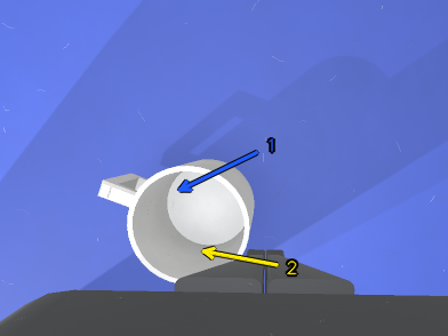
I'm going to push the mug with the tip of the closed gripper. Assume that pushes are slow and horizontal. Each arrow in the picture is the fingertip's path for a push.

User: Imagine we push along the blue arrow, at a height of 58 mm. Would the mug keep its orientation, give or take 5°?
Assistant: No
